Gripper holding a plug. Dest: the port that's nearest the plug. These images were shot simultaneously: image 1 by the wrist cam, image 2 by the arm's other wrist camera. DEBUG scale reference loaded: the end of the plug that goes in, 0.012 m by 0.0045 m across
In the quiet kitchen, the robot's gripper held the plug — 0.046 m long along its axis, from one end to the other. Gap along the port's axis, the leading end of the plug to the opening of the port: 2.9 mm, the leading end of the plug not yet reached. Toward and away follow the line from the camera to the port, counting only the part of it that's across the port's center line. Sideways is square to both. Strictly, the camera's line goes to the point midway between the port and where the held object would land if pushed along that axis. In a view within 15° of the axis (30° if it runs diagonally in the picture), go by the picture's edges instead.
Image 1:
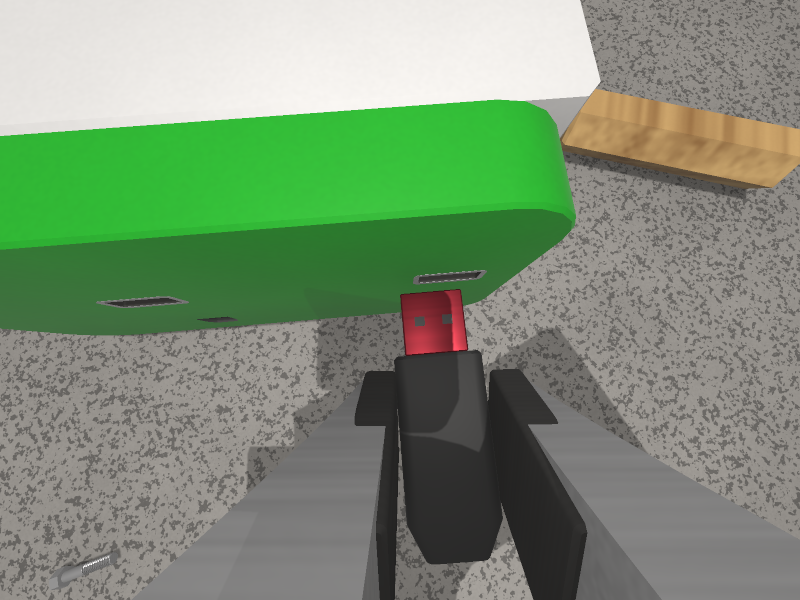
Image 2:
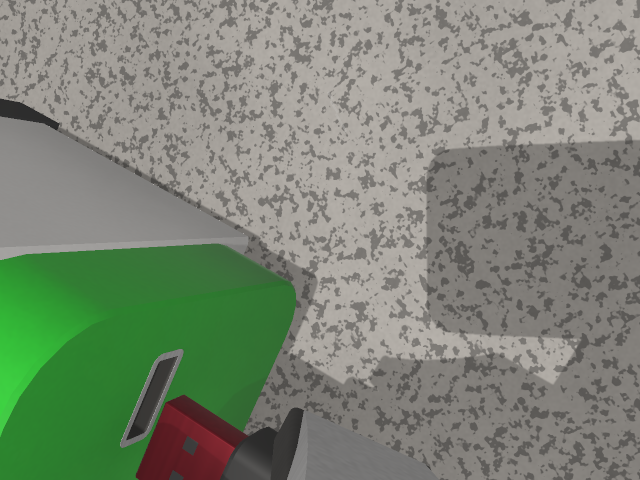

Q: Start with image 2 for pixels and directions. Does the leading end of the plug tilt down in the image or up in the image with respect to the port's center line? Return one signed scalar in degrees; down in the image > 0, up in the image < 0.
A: 0
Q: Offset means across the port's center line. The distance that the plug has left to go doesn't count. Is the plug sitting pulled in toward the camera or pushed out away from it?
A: Pushed out away from the camera, 2.3 mm.
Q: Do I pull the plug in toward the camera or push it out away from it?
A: Pull it in toward the camera, 2.3 mm.
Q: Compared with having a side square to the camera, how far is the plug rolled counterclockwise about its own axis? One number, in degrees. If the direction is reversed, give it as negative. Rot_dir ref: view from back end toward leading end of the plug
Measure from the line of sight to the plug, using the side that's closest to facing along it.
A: 32
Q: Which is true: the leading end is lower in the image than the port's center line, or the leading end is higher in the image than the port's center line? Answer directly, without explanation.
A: lower
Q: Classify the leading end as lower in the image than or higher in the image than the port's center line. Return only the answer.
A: lower
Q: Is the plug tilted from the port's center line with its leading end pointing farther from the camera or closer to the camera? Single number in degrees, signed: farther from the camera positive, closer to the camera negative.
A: -1
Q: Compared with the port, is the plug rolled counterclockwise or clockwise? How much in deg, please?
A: counterclockwise, 2°
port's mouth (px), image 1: (448, 277)
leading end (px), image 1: (429, 293)
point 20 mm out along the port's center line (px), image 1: (460, 378)
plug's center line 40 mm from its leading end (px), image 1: (452, 512)
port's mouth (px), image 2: (152, 397)
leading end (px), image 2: (158, 434)
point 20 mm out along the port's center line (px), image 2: (273, 478)
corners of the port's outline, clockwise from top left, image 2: (158, 361), (178, 355), (146, 432), (124, 441)
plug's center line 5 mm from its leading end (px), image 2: (188, 454)
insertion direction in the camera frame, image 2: [-0.83, -0.45, 0.33]
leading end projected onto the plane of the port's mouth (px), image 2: (142, 423)
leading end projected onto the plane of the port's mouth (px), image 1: (428, 279)
